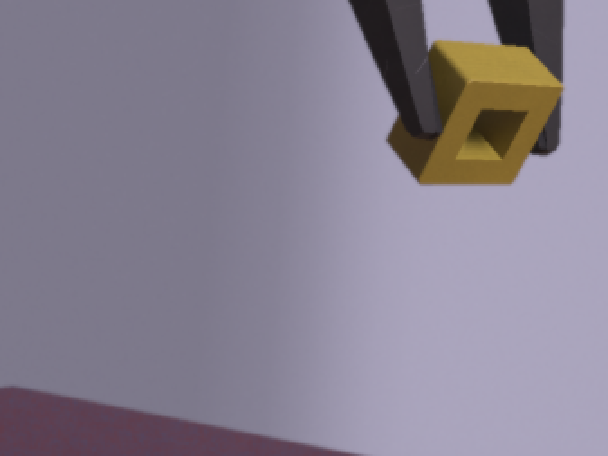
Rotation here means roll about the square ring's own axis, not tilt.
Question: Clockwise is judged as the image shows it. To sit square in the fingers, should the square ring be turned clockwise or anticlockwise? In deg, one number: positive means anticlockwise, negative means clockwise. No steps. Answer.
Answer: -5.2
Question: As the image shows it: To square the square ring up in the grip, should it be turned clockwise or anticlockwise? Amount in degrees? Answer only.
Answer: clockwise, 5.2 degrees
